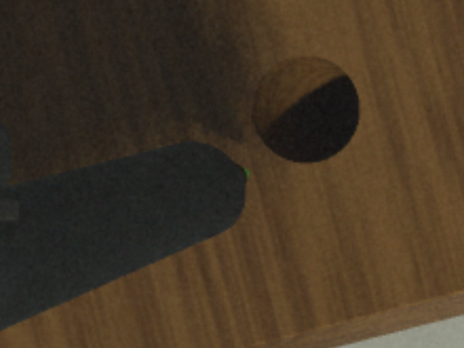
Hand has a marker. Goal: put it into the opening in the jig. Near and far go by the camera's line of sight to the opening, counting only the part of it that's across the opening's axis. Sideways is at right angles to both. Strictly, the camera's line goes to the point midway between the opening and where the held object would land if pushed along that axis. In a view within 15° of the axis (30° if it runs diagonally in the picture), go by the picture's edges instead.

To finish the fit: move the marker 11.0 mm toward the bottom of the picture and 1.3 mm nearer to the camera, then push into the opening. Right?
Not yet. That move goes the wrong way. Swing the marker's rear end 13° toward the top of the picture and 8° further from the camera, pivoting on its leading end. Move the marker 11.0 mm toward the top of the picture and 1.3 mm nearer to the camera. Then push it straight in.
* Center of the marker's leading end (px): (245, 173)
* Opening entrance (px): (306, 109)
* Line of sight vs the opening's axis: 22°
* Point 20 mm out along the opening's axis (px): (247, 78)
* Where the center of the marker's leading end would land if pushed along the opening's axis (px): (265, 179)
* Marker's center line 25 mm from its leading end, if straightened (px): (156, 142)
